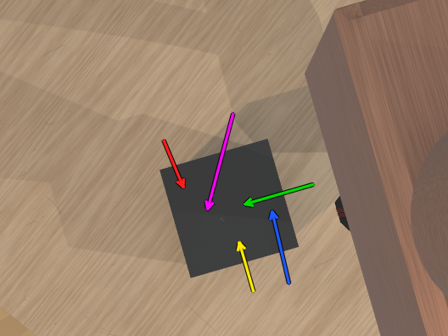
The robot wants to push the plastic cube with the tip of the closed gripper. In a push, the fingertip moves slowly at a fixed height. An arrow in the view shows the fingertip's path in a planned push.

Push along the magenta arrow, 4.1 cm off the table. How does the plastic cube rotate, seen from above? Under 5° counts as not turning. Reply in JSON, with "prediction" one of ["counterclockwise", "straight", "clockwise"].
{"prediction": "counterclockwise"}
